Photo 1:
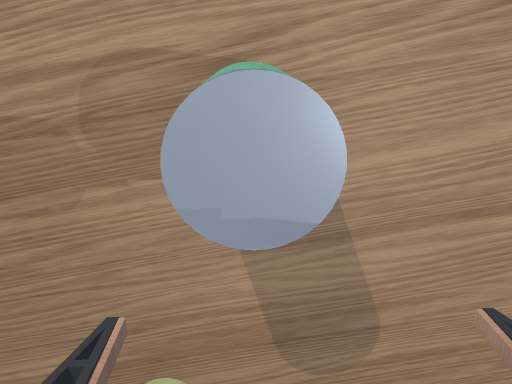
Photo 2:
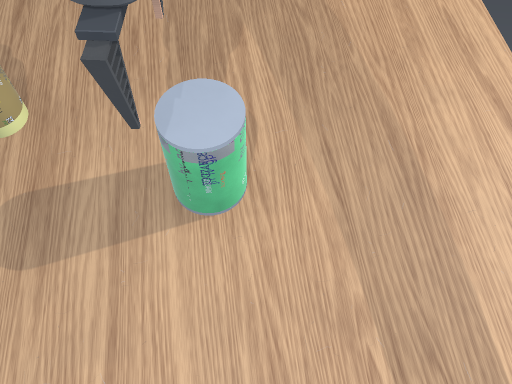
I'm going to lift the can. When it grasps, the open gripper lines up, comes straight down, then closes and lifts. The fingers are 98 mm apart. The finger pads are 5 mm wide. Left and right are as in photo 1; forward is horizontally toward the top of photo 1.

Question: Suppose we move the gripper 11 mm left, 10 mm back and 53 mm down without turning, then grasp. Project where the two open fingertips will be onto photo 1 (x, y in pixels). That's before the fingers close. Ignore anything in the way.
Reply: (138, 262) and (375, 257)

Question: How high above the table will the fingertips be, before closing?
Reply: 116 mm

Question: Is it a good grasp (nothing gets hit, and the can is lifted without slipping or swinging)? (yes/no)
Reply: no

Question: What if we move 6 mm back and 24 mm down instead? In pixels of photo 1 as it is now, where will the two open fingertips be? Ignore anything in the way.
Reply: (148, 295) and (434, 289)

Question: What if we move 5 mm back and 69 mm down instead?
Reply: (170, 235) and (389, 231)
